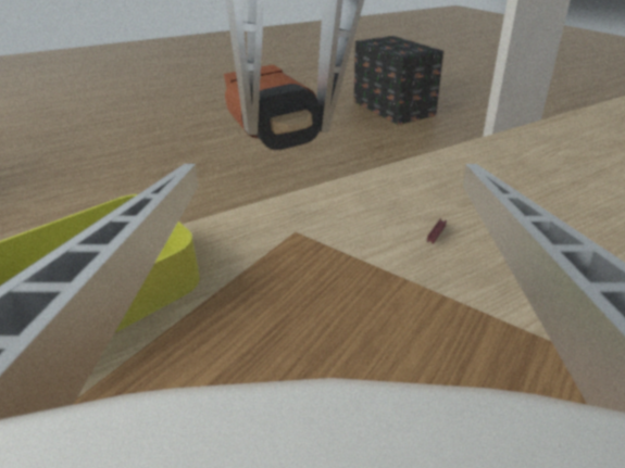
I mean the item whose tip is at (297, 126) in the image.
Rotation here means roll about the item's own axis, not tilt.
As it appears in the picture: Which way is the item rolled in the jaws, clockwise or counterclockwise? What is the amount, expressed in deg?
counterclockwise, 12°
